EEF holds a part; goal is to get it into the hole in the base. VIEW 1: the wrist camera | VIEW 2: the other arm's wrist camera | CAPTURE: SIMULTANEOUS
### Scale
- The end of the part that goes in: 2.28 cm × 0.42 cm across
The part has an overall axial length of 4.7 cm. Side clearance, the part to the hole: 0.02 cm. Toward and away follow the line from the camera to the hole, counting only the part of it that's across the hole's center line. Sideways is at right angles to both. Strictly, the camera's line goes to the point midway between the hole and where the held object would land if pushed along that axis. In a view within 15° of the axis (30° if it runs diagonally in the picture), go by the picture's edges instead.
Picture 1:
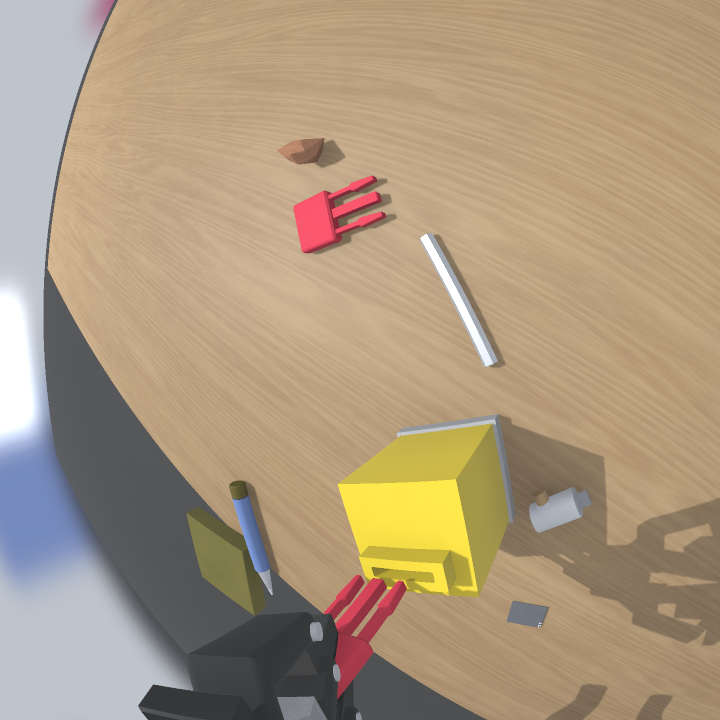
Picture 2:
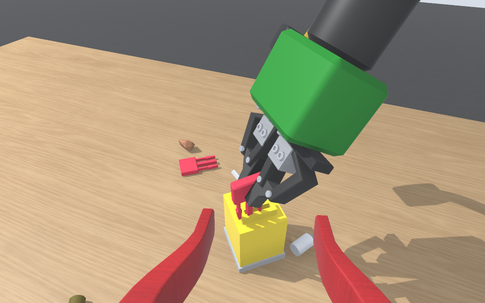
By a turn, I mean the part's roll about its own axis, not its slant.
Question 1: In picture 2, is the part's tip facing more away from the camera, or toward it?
away
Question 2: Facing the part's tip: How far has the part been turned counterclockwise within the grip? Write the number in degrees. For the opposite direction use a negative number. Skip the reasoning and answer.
-4
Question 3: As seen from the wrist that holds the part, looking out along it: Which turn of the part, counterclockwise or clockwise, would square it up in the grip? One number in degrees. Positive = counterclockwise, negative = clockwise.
-4
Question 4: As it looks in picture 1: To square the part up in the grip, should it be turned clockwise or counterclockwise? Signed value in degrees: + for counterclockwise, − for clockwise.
-4
